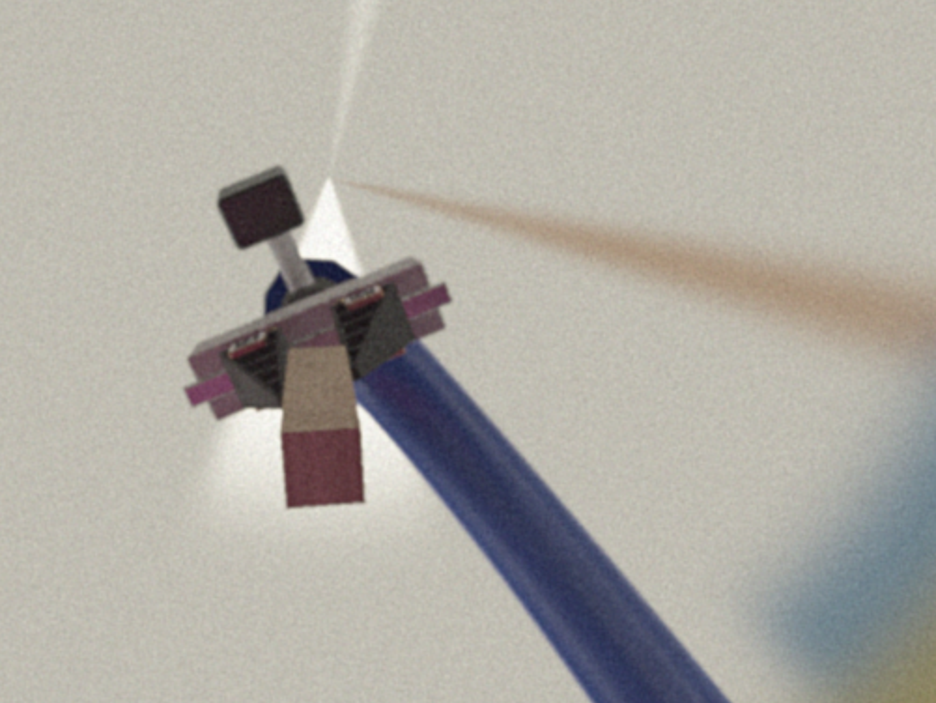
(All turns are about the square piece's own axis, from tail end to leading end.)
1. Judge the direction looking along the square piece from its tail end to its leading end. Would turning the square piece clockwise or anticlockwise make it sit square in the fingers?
Clockwise
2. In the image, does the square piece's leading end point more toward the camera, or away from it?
Toward
